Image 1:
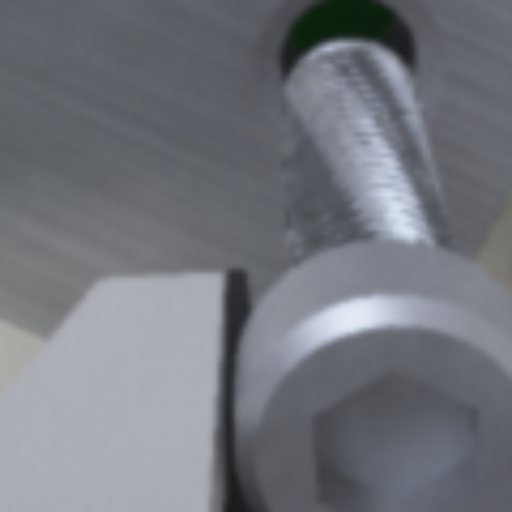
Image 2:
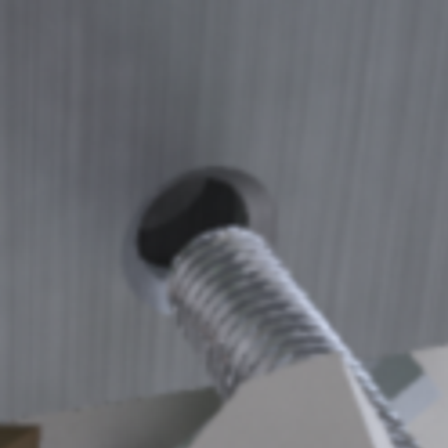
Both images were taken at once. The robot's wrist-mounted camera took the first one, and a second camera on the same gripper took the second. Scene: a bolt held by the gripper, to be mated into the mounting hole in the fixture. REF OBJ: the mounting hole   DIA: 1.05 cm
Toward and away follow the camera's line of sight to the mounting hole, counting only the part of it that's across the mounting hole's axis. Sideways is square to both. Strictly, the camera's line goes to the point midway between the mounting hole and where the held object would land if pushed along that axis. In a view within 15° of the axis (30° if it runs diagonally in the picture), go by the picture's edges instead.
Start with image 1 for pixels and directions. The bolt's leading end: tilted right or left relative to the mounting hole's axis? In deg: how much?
Right, 1.8°
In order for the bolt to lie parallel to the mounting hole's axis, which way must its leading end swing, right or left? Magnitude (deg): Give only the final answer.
Left, 1.8°
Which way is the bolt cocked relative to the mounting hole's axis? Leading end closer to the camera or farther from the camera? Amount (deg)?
Closer, 1.6°
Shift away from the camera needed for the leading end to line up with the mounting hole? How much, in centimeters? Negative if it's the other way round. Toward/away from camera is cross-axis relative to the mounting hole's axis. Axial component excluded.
-0.05
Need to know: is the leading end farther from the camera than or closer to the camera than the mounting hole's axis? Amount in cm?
Farther, 0.05 cm
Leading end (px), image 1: (349, 103)
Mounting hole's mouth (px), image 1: (350, 68)
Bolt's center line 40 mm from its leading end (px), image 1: (387, 380)
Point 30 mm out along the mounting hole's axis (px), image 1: (387, 222)
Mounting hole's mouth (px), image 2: (201, 242)
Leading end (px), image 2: (220, 278)
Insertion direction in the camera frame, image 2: [-0.36, -0.42, 0.83]
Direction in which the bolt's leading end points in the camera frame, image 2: [-0.33, -0.42, 0.85]
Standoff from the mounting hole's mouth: 0.63 cm
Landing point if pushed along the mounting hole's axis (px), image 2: (193, 241)
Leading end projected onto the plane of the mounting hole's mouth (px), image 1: (343, 76)
